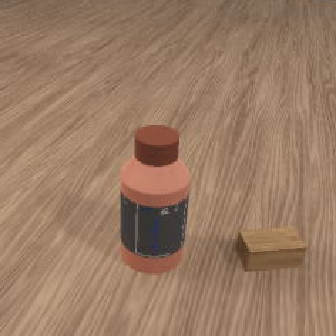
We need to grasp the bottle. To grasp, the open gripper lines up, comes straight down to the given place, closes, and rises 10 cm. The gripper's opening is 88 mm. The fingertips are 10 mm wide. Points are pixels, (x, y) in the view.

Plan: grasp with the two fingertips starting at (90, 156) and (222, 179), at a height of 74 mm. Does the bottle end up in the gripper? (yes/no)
yes
